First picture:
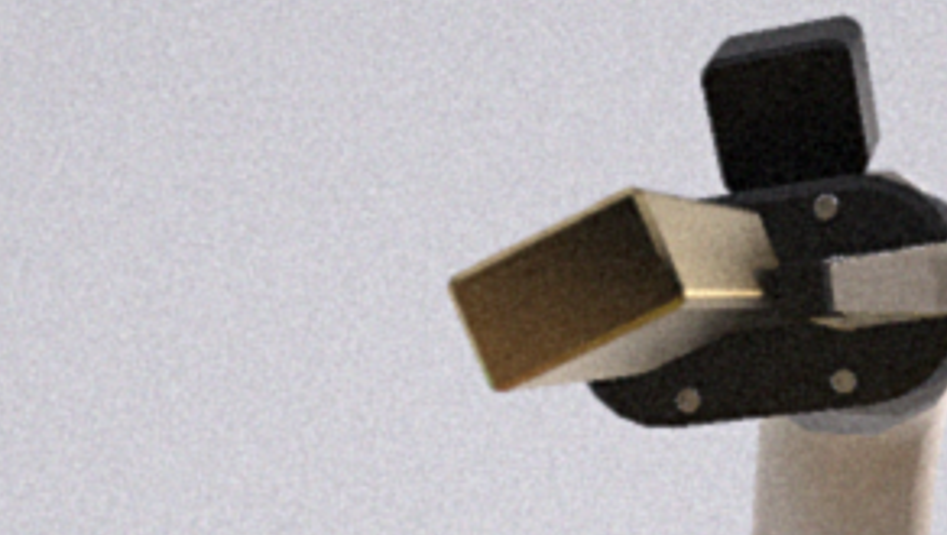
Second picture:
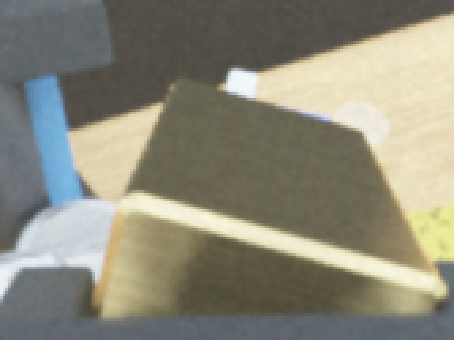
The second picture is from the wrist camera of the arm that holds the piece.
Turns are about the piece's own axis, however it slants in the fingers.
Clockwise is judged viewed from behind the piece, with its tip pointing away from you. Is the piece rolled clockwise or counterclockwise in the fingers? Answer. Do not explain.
clockwise

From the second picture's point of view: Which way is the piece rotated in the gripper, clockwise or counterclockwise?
clockwise

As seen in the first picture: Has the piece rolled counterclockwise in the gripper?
yes

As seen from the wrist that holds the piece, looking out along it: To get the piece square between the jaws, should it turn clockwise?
no
